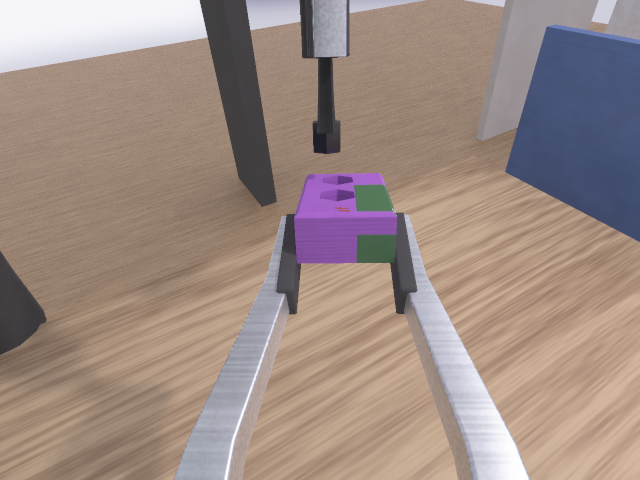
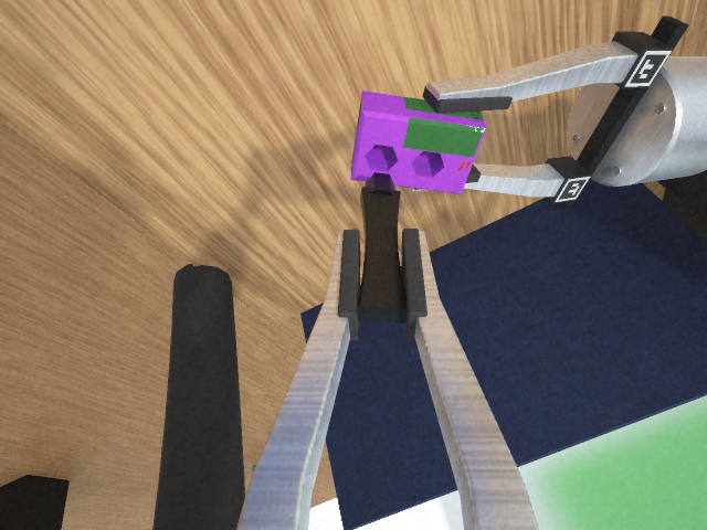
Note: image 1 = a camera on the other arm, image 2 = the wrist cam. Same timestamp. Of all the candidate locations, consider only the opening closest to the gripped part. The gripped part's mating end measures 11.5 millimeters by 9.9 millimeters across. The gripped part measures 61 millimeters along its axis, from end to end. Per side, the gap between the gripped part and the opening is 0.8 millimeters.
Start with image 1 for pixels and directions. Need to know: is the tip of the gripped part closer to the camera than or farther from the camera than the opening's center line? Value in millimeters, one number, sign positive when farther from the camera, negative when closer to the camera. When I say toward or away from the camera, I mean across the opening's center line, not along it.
0.2
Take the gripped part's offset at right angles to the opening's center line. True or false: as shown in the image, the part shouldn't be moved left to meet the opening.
True
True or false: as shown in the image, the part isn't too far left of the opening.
False
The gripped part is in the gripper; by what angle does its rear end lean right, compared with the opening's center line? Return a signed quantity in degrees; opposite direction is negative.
0
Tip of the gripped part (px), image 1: (327, 151)
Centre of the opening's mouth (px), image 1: (337, 179)
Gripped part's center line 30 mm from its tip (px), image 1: (325, 63)
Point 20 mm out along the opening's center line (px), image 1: (336, 126)
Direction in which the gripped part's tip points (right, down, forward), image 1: [0.02, 0.92, 0.40]
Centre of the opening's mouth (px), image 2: (381, 158)
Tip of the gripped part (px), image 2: (380, 183)
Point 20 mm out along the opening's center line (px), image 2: (382, 190)
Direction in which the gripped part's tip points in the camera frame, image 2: [0.02, -0.72, 0.69]
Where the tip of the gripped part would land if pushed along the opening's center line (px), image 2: (379, 166)
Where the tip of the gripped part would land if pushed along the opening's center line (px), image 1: (327, 180)
